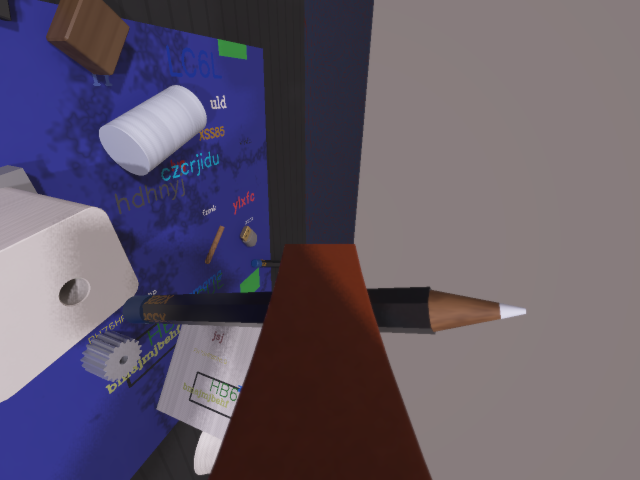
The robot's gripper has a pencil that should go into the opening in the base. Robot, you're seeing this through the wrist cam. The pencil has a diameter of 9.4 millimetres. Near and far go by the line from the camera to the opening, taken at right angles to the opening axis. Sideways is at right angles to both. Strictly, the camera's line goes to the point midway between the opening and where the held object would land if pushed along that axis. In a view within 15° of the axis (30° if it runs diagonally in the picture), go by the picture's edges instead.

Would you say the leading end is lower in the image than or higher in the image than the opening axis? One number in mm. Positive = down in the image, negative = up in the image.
-1.2
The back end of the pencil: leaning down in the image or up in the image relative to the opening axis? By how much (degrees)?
10° up
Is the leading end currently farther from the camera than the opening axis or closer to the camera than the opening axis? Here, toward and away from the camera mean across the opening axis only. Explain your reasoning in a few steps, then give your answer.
Leading end at x=134, y=309, opening at x=75, y=291
Gap along the axis ≈ 26.5 mm
Pushed straight in, it lands at x=81, y=290
Its miss has a component of 4.7 px farther from the camera
Scale that way ≈ 2.49 px/mm
Offset = 4.7 / 2.49 = 1.9 mm
Final answer: Farther
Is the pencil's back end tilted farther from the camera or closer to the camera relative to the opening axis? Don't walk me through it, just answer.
Closer
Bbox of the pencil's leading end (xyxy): [123, 298, 145, 320]
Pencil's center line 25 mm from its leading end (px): x=182, y=309
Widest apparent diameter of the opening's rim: 32 px
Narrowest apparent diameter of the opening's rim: 23 px
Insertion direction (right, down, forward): [-0.93, -0.20, 0.31]
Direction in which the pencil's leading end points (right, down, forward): [-0.87, 0.10, 0.48]
